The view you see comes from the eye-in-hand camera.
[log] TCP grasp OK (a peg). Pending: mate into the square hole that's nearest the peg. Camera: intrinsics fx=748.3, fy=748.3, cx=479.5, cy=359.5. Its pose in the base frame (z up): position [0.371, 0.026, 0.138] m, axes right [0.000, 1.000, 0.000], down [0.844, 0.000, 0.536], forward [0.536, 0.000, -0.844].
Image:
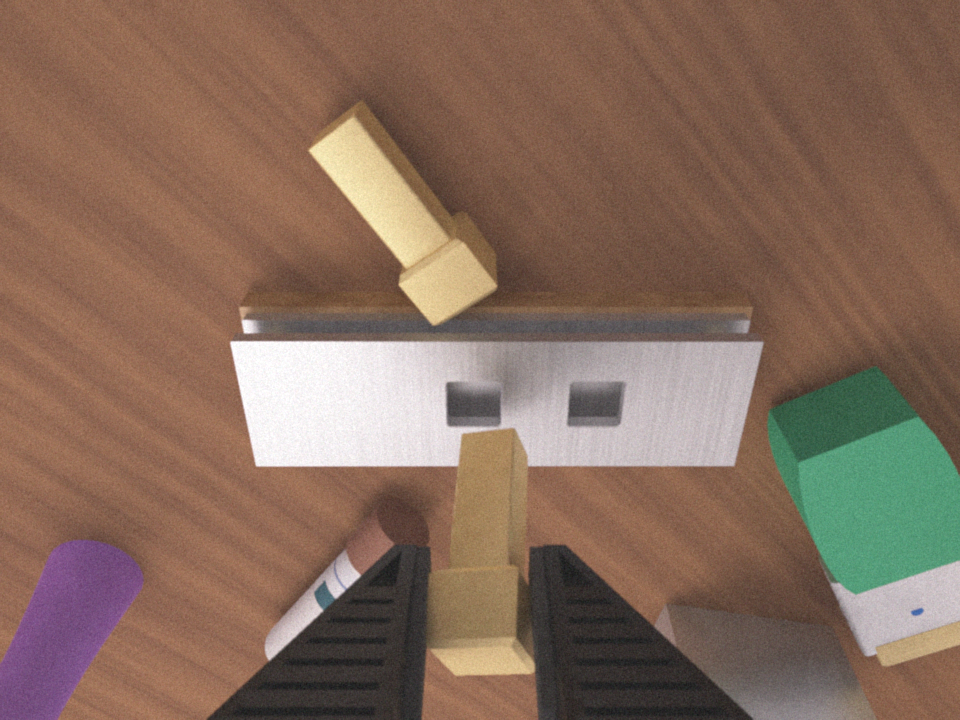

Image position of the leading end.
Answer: (495, 445)

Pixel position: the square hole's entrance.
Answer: (473, 404)

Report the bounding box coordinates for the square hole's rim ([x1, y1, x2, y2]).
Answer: [446, 382, 501, 426]

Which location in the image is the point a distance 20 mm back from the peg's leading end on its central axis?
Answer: (488, 544)

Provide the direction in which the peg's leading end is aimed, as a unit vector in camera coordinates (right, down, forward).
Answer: [0.07, -0.77, 0.63]

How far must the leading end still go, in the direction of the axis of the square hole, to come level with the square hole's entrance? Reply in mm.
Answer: 10.2 mm

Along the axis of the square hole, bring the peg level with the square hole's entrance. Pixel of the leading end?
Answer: (494, 412)

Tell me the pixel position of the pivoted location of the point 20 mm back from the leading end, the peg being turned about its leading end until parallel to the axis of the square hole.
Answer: (497, 521)

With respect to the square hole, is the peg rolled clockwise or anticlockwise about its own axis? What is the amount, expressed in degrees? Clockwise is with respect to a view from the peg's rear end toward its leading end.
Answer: Anticlockwise, 16 degrees

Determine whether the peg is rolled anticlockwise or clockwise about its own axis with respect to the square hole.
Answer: Anticlockwise

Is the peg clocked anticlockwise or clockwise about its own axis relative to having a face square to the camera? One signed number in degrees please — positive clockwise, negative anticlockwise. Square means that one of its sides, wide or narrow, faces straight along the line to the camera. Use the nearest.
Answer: -18

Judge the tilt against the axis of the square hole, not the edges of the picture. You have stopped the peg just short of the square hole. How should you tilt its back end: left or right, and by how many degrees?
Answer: Right, 4°

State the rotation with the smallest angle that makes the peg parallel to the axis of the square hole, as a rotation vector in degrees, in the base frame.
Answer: [-4, -18, 0]

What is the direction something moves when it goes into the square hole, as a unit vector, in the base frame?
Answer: [0.00, 0.00, -1.00]

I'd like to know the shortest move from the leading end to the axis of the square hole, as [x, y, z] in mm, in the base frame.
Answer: [-1.9, -4.0, 0.0]

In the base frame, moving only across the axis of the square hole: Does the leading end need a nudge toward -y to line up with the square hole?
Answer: Yes

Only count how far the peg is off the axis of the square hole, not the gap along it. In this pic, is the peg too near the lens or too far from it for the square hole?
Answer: Too far

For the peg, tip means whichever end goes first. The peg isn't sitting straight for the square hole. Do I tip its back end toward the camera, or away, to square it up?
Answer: Toward

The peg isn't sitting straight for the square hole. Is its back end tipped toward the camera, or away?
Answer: Away

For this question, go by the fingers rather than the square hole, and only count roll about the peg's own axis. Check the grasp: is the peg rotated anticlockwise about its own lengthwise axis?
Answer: Yes

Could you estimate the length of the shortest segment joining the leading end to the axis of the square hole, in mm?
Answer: 4.5 mm
